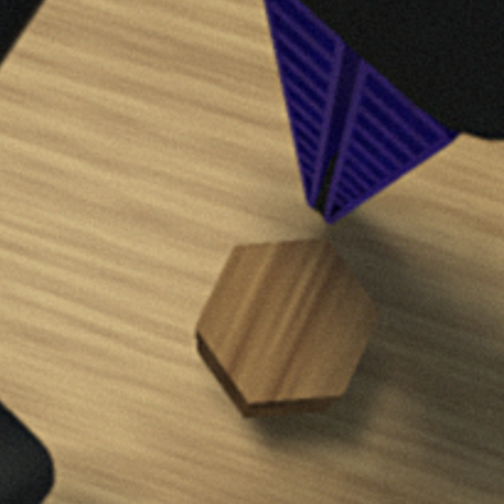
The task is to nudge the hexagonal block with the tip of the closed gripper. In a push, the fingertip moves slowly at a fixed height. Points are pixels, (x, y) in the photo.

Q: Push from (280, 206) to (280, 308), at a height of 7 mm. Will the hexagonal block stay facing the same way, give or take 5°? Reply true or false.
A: true

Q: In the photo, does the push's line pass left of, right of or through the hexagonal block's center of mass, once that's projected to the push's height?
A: Through it

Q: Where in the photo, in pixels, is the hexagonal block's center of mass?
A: (282, 333)
